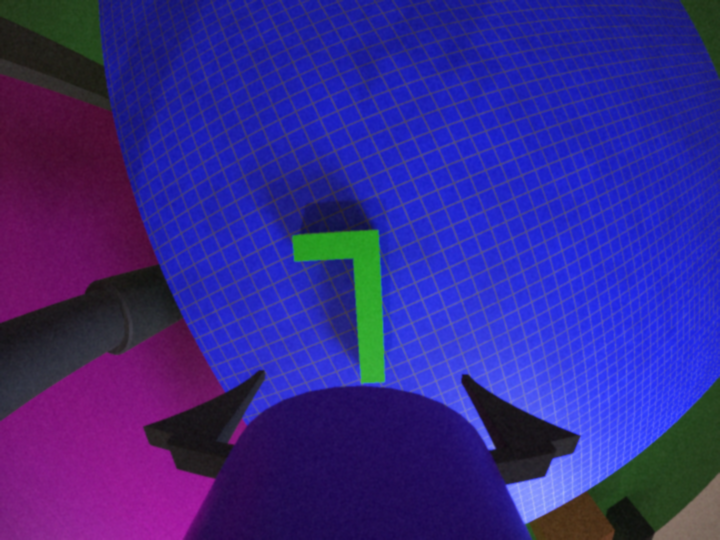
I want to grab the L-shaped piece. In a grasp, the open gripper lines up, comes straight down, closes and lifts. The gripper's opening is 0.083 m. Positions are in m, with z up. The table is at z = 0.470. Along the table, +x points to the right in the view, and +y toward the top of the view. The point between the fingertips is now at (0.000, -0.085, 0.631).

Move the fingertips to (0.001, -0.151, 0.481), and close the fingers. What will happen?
It's held firmly, and lifts cleanly.
